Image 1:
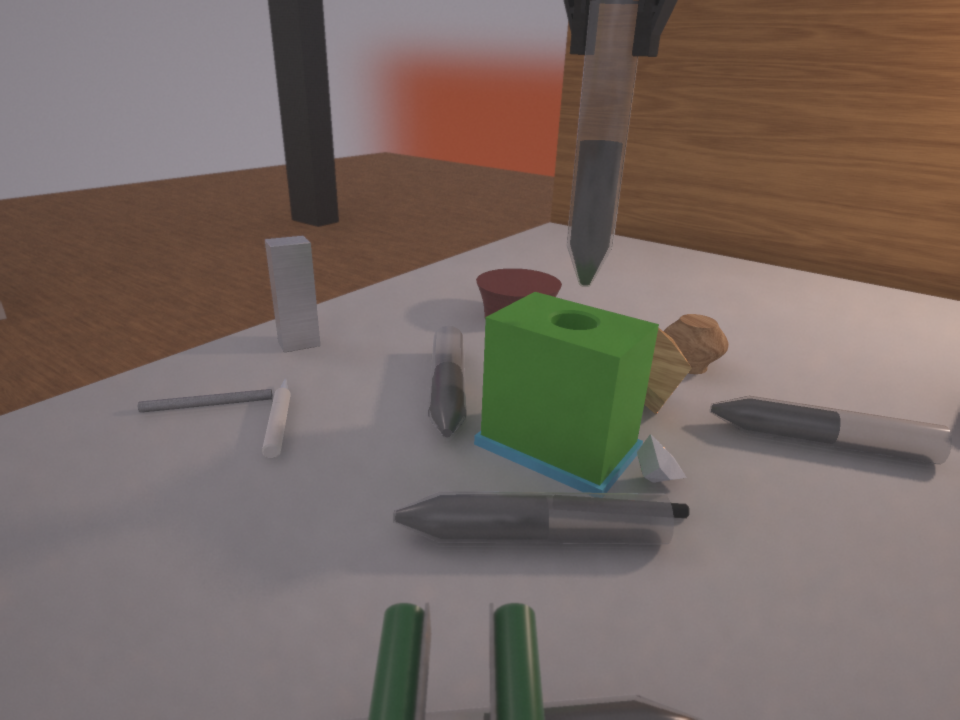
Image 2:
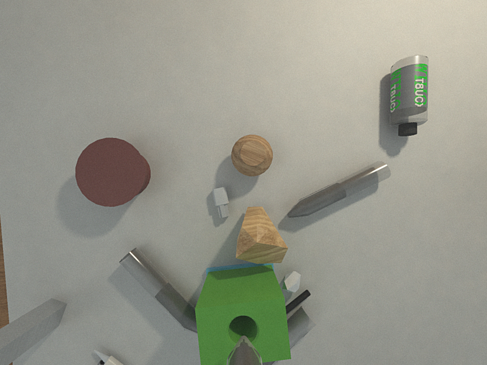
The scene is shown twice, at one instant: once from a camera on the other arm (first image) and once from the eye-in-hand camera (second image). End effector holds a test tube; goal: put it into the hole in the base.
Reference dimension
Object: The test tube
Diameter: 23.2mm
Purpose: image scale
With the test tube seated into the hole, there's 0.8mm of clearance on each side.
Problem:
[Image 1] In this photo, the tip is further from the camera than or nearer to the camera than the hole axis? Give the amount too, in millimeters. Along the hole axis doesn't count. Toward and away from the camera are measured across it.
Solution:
further, 5 mm
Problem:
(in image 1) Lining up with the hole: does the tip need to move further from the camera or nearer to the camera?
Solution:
nearer
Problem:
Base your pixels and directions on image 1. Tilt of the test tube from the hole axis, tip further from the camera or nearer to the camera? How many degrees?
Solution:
further, 1°
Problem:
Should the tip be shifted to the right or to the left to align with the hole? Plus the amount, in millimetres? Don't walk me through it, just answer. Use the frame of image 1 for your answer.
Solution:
left, 3 mm
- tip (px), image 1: (584, 285)
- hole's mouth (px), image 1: (574, 319)
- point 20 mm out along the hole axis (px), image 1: (578, 283)
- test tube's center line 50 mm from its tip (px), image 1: (596, 187)
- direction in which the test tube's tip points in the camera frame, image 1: [-0.03, 0.89, 0.46]
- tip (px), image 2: (243, 339)
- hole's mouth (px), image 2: (242, 331)
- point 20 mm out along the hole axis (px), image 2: (243, 350)
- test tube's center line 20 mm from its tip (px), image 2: (244, 362)
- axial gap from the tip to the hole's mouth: 18 mm
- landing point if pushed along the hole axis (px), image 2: (243, 323)
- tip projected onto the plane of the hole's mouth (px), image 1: (581, 316)
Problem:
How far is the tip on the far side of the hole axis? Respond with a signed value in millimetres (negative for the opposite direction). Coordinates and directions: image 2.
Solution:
-6
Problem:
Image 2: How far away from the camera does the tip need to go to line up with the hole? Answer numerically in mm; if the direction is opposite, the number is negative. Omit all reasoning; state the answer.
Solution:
6
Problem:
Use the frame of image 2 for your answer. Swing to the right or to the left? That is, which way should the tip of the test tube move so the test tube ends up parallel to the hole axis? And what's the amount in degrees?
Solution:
0°
